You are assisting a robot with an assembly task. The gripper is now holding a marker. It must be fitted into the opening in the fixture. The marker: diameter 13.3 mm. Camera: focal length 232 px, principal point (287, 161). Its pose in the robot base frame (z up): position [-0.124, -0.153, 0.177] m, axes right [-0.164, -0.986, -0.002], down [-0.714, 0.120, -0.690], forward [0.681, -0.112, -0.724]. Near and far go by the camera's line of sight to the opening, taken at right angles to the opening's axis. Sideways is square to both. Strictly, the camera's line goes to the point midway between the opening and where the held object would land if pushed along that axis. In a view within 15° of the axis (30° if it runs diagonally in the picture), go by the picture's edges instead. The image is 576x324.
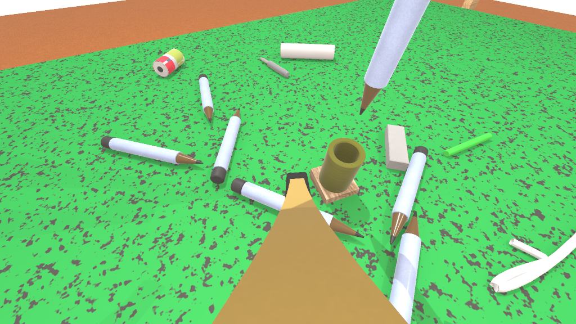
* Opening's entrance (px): (346, 151)
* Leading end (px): (360, 114)
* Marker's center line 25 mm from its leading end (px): (374, 83)
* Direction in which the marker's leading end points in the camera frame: [-0.06, 0.53, 0.84]
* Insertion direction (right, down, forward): [-0.06, 0.56, 0.83]
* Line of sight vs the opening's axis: 40 degrees
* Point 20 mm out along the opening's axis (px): (354, 135)
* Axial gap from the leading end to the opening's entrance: 35 mm
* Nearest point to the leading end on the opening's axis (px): (361, 119)
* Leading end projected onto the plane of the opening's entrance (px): (346, 146)
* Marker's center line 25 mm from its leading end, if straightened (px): (374, 82)

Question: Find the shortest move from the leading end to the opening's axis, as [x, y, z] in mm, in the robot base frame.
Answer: [-5.0, 1.0, -0.8]

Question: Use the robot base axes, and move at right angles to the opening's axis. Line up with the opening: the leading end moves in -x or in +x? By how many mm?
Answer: 5 mm -x

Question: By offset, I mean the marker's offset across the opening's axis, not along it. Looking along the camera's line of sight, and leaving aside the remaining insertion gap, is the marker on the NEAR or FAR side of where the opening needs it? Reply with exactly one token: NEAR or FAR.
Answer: FAR

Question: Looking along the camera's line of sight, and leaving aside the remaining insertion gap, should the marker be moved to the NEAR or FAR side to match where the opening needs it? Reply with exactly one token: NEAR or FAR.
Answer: NEAR

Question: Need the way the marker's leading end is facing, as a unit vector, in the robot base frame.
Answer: [0.20, 0.03, -0.98]

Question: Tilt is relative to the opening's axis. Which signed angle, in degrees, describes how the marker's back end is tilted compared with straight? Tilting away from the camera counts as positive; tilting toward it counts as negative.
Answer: -2°

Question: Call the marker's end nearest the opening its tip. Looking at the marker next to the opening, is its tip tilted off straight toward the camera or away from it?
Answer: Its tip is tilted off away from the camera.
